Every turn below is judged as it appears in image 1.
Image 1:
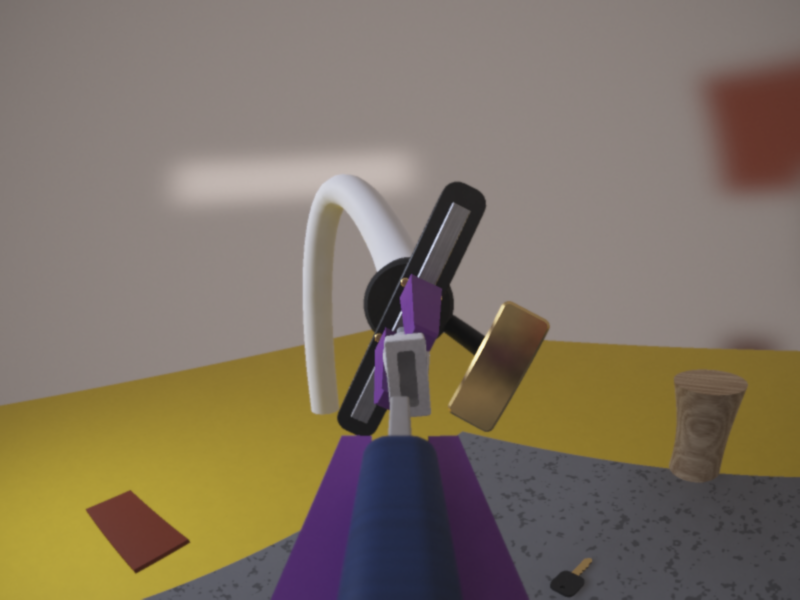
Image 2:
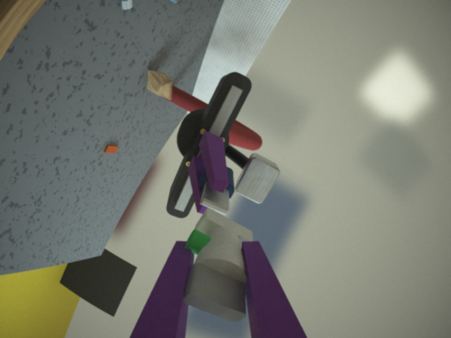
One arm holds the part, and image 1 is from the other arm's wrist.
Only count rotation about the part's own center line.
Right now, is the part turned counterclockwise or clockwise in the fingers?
counterclockwise
